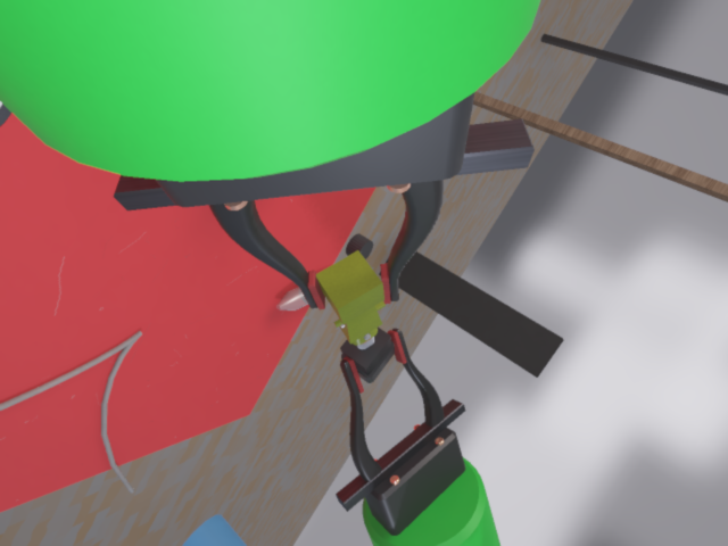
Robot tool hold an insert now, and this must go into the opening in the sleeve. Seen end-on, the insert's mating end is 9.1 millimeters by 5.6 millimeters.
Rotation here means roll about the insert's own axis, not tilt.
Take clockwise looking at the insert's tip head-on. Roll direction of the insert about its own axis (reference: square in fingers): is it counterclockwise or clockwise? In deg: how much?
Clockwise, 29°
